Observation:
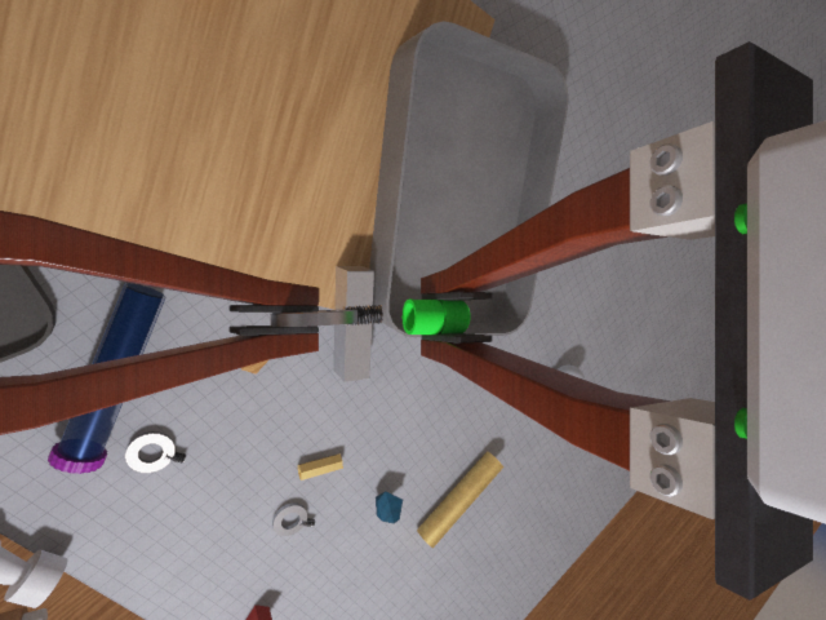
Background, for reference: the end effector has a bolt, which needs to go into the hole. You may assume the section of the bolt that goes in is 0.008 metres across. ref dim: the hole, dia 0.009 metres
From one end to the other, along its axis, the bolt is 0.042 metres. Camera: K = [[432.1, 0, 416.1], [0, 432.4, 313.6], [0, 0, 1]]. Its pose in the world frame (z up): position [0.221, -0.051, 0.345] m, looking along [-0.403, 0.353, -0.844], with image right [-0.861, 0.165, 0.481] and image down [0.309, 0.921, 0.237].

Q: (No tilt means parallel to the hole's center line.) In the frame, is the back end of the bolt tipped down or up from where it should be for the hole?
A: down
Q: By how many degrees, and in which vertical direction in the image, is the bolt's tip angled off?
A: 3° up
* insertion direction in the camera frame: [0.91, 0.00, 0.41]
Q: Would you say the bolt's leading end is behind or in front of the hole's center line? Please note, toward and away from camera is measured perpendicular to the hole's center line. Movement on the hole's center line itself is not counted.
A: behind
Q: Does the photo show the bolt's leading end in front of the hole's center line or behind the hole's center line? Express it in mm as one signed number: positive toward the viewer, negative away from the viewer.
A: -10
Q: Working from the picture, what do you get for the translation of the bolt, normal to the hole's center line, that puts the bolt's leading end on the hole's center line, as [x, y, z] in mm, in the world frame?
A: [0.4, -1.5, 9.6]
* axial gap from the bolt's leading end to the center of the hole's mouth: 8 mm
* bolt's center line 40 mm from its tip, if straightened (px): [276, 314]
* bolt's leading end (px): [381, 314]
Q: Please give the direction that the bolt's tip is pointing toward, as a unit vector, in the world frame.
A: [-0.95, 0.22, 0.21]
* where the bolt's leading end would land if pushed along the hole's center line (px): [399, 314]
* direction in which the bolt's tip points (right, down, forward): [0.96, -0.05, 0.28]
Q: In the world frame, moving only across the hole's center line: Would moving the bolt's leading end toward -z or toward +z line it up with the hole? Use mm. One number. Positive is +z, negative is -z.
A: 10
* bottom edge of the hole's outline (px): [409, 328]
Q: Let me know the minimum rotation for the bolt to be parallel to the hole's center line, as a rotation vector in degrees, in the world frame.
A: [-2, -6, -5]
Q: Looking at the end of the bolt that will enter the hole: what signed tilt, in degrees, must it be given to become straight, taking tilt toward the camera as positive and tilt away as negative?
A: -8°
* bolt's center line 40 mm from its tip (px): [276, 319]
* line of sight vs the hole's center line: 67°
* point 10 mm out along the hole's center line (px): [384, 317]
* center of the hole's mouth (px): [409, 316]
